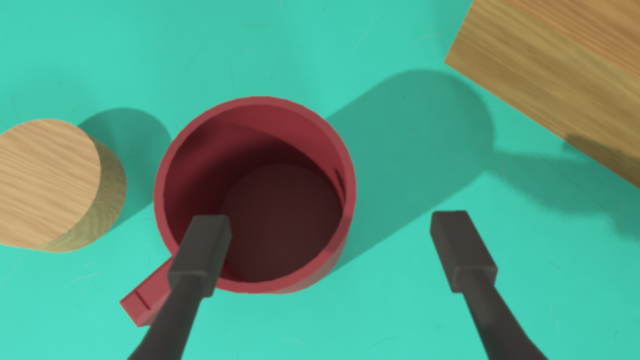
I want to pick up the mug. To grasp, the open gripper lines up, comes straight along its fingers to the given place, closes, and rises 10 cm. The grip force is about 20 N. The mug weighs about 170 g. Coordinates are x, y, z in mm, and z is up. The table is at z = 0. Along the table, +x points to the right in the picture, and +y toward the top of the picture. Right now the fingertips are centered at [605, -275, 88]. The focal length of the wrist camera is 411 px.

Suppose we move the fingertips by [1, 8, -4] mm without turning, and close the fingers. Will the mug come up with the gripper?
No
